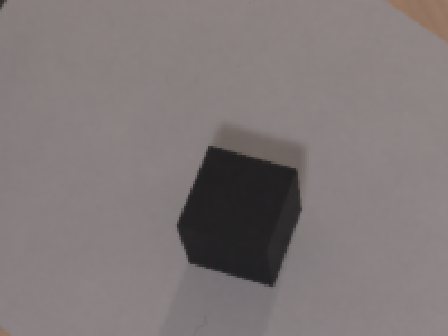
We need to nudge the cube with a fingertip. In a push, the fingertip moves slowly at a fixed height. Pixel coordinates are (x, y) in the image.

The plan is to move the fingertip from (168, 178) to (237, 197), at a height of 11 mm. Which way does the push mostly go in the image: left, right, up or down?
right

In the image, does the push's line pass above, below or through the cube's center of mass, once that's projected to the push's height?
Above it

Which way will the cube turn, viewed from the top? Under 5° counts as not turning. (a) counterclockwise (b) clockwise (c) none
b
